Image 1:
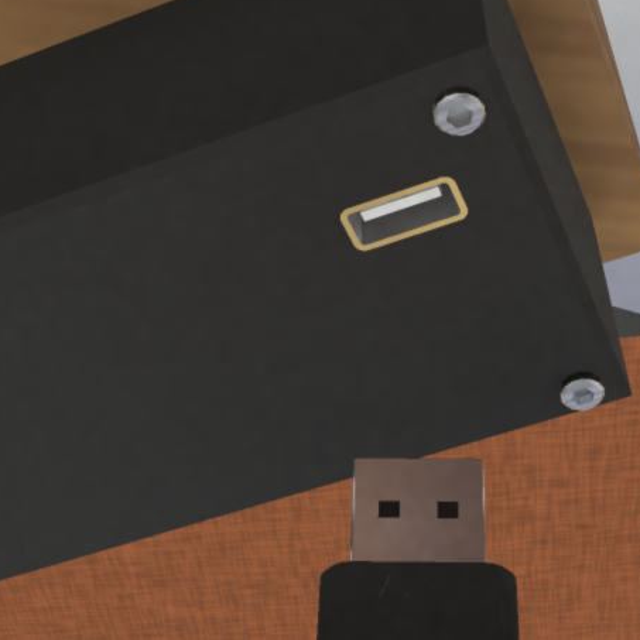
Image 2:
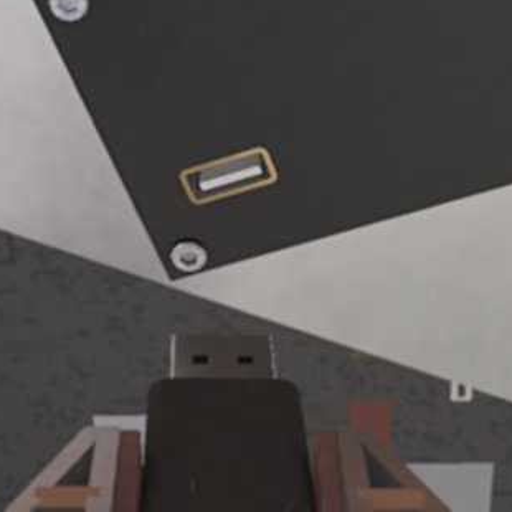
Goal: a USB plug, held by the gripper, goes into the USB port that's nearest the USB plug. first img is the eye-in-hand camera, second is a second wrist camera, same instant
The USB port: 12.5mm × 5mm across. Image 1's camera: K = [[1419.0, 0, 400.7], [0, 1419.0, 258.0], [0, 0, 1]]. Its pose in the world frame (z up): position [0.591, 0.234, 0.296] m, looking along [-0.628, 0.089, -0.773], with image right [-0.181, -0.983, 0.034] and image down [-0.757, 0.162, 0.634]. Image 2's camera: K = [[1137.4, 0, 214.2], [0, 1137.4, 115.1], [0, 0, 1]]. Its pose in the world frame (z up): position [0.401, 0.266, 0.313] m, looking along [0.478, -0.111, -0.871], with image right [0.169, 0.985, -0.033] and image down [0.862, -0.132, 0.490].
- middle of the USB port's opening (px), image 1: [403, 214]

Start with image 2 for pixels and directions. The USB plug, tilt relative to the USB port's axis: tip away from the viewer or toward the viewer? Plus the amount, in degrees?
9° away

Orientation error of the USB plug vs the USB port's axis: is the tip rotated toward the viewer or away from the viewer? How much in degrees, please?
9° away

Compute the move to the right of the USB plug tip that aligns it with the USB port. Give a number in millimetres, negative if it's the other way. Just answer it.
-0.1
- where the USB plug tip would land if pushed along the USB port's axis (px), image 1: [403, 213]

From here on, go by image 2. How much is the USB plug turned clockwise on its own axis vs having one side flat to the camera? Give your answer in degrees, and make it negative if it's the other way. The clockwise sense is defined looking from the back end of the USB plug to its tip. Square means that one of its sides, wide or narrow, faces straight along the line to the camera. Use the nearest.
+3
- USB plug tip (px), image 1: [418, 470]
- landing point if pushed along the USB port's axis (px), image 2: [228, 176]
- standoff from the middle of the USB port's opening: 39.4 mm
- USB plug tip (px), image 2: [221, 349]

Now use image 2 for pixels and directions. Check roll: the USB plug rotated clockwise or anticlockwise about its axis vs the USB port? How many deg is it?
21° clockwise

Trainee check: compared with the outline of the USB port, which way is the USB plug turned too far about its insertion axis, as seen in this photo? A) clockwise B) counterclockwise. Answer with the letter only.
A
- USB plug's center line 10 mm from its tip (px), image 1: [418, 564]

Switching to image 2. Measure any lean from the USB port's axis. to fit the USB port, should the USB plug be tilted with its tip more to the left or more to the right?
right

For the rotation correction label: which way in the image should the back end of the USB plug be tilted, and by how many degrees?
Left, 2°
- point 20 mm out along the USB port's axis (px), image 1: [410, 331]
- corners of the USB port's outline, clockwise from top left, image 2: [184, 174], [261, 151], [272, 177], [196, 200]
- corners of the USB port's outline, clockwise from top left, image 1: [345, 215], [447, 181], [462, 213], [362, 246]
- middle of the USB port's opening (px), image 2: [228, 176]
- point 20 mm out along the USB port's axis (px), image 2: [225, 254]
